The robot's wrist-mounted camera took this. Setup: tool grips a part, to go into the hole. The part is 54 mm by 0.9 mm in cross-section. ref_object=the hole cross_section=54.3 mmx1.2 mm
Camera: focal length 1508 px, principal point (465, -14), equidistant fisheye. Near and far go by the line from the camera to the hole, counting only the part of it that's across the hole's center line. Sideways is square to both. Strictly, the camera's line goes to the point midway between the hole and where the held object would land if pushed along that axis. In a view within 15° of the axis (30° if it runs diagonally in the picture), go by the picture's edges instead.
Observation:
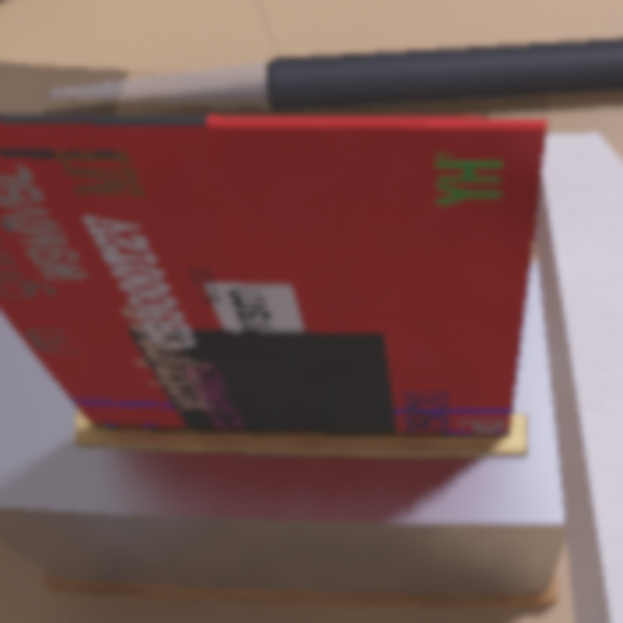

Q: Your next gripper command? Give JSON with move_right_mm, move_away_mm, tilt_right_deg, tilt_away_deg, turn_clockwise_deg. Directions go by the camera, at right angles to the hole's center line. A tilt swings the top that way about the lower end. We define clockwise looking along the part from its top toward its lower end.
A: {"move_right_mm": -0.1, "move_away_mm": 0.0, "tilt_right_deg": 0, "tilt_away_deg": 0, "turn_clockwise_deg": 0}

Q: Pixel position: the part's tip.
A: (297, 428)

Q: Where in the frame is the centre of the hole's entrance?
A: (297, 431)

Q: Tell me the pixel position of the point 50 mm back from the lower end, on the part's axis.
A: (246, 290)

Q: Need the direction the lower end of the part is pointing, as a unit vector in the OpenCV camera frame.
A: [0.00, 0.53, 0.85]

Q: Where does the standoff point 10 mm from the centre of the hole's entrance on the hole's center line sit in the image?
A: (289, 409)

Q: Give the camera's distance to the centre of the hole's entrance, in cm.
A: 19.5 cm

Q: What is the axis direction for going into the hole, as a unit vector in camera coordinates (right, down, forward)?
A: [0.00, 0.53, 0.85]

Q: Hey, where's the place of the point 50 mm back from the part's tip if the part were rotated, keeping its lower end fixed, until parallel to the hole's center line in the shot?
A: (245, 289)

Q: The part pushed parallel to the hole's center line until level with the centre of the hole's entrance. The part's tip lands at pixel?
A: (298, 431)
